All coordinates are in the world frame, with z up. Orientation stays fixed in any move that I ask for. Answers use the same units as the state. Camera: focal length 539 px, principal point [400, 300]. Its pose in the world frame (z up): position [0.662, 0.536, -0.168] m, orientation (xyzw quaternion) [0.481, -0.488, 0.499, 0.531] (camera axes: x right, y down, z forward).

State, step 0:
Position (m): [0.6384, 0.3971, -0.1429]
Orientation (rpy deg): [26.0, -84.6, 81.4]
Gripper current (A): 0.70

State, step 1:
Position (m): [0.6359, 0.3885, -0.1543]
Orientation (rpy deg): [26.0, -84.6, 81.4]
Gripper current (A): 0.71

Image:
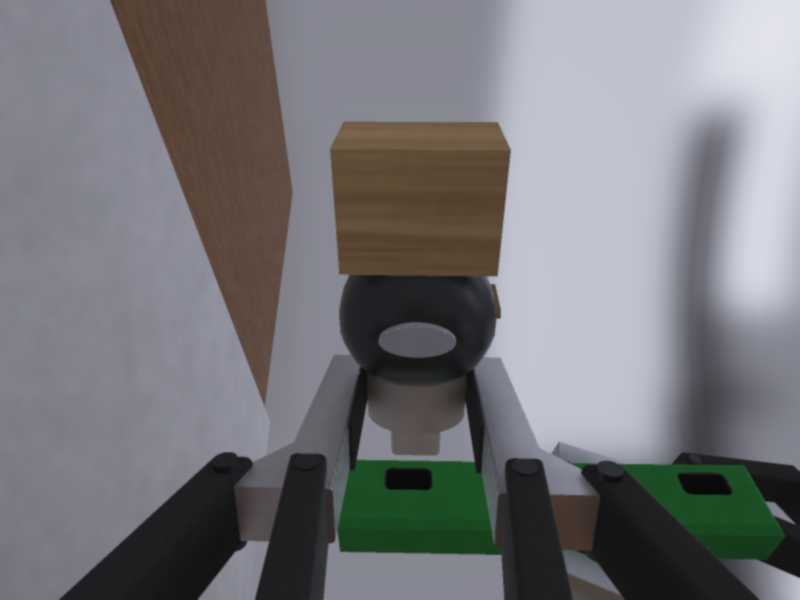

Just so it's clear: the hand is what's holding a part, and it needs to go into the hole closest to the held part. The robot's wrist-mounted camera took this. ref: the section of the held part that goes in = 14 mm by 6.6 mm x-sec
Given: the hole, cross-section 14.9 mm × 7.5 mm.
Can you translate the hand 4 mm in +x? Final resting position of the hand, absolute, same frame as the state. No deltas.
[0.6399, 0.3885, -0.1543]

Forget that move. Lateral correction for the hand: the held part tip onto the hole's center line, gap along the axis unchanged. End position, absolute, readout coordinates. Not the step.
[0.6390, 0.3838, -0.1560]
